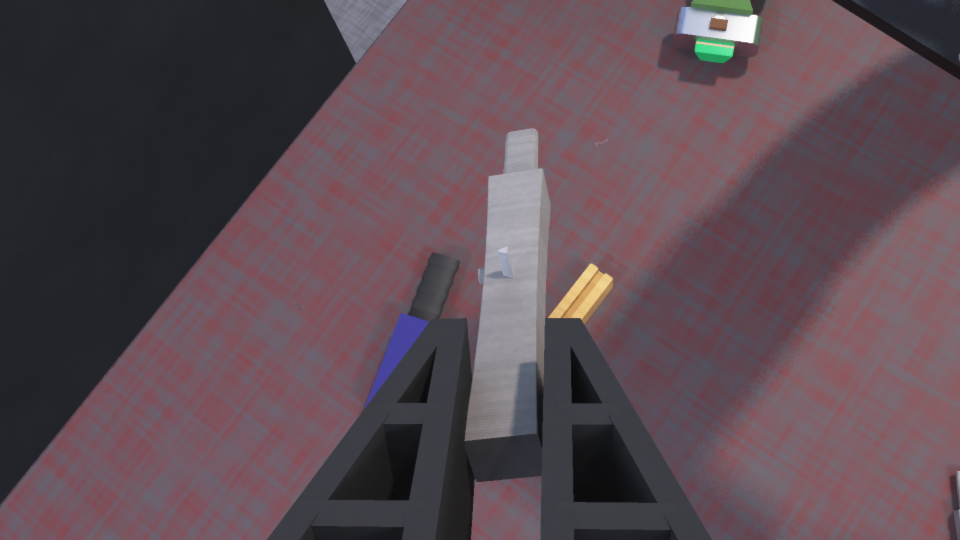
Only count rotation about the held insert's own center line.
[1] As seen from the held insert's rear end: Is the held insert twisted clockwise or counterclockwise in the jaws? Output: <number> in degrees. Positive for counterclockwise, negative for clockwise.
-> +9
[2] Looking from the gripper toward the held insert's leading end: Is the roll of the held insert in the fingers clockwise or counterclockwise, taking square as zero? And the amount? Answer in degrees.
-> Counterclockwise, 9 degrees
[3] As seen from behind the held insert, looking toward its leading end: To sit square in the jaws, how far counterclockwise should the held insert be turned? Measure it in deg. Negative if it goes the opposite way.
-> -9
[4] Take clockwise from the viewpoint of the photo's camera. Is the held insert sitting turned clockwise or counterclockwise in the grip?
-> Counterclockwise
